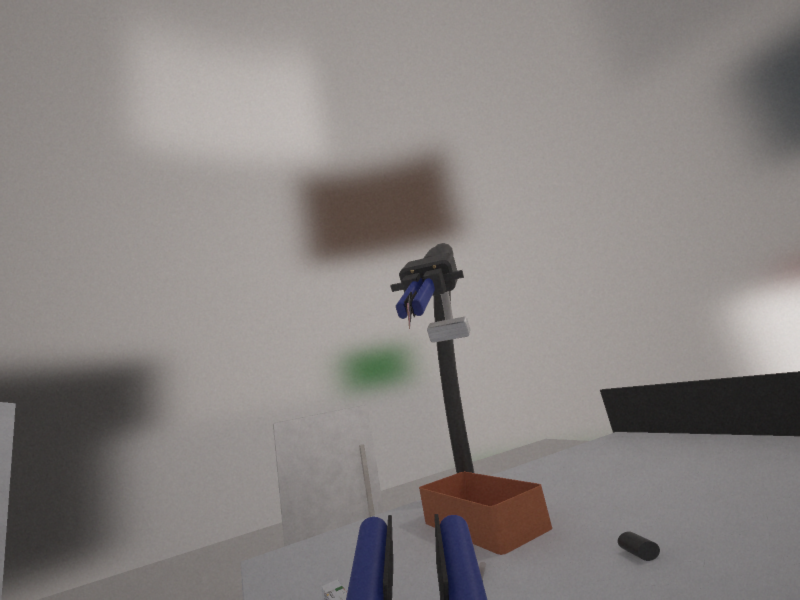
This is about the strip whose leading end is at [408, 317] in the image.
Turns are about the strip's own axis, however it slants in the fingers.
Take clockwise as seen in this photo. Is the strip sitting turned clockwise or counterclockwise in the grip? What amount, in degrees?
clockwise, 12°
